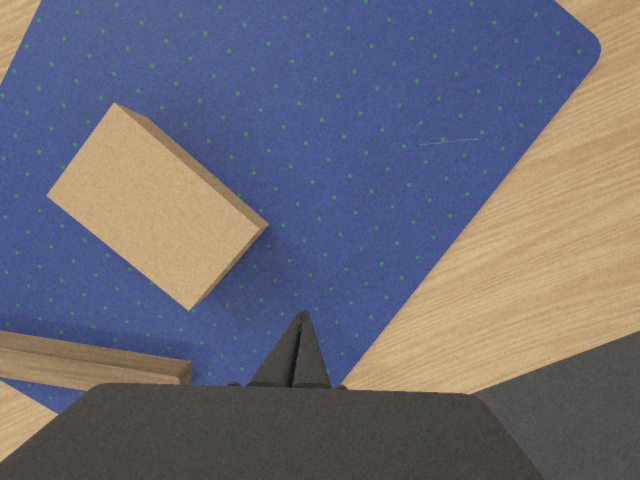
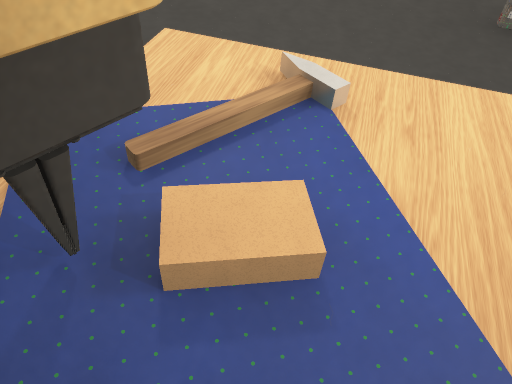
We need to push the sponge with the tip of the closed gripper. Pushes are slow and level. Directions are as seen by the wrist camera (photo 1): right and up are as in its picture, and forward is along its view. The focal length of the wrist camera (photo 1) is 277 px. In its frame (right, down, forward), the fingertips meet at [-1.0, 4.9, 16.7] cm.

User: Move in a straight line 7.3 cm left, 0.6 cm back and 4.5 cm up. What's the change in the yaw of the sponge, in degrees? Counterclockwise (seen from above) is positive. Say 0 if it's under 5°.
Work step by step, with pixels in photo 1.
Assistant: The push goes from [303, 321] to [176, 246].
In photo 1, it goes mostly left.
The center of mass is at [167, 211]. Projected to the push's height, it's at [171, 210].
The push's line passes below the center of mass.
Pushing left, below the center of mass, turns it clockwise.
Answer: -14

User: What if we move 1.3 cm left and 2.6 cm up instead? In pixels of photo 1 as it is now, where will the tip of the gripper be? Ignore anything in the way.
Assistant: [281, 277]
